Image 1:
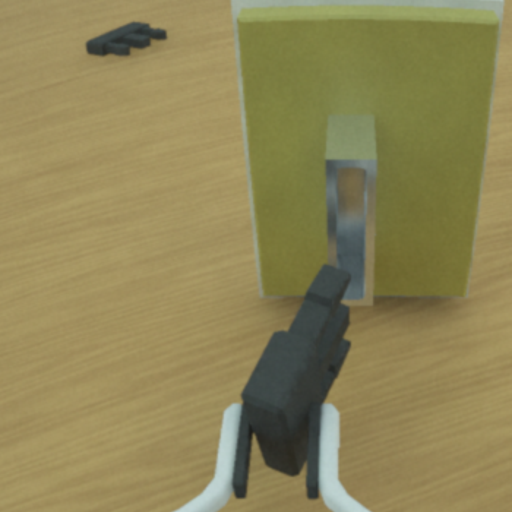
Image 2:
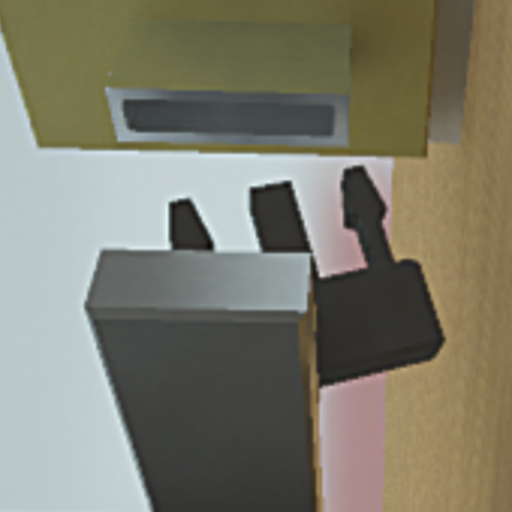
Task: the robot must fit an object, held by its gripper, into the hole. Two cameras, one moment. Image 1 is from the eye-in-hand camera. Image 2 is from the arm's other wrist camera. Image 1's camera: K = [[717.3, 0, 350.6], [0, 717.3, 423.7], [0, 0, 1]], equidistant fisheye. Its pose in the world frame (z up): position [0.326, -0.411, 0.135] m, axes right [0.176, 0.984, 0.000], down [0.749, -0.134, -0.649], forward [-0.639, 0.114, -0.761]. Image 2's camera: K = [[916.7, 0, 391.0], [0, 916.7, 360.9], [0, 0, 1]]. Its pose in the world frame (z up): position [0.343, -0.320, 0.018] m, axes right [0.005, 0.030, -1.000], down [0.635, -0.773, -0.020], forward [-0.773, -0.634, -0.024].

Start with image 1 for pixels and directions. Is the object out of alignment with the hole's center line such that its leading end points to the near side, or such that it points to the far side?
Near side

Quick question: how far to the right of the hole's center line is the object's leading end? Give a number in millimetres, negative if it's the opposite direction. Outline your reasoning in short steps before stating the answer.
Leading end at (338, 309), hole at (351, 237)
Gap along the axis ≈ 15.7 mm
Pushed straight in, it lands at (339, 265)
Its miss has a component of 11.7 px left
Scale that way ≈ 4.43 px/mm
Offset = 11.7 / 4.43 = 2.6 mm
Answer: -2.6

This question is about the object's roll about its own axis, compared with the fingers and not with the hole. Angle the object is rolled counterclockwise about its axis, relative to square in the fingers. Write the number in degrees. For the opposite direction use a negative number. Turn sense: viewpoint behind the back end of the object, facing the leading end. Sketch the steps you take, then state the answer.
Across its leading end, its midline runs from (325, 304) to (350, 313)
Square in the fingers, that would run from (325, 304) to (350, 313)
So it's rolled about 0°
Answer: 0

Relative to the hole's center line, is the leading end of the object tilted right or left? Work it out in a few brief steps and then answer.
Leading end at (338, 309)
30 mm back along its center line: (277, 430)
If it were straight, that would be at (336, 415)
The difference has a component of 61.0 px left
At about 5.23 px/mm, that's 61.0 / 5.23 = 11.7 mm
Its back end leans asin(11.7 / 30) = 23° that way, so its leading end points right
Answer: Right

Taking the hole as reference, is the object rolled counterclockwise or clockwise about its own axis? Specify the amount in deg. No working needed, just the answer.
4° clockwise

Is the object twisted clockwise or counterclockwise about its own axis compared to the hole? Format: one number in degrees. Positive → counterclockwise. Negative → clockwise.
-4

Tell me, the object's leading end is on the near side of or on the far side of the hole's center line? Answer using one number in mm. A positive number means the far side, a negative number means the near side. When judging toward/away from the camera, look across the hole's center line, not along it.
+7.7

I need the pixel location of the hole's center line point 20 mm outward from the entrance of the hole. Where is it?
(351, 294)

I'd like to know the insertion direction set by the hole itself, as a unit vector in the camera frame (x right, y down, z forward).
[0.00, -0.76, 0.65]

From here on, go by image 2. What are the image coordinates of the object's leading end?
(268, 191)

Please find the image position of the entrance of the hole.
(230, 118)

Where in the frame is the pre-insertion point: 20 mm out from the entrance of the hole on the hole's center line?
(215, 193)

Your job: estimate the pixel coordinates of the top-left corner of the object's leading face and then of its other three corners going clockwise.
(168, 201), (364, 164), (360, 181), (171, 218)

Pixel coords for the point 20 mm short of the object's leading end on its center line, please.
(301, 303)

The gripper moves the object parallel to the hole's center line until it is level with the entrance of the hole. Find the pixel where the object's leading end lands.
(276, 132)

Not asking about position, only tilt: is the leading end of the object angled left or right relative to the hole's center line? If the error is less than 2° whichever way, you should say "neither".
Left

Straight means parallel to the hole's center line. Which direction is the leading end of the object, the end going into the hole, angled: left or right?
left
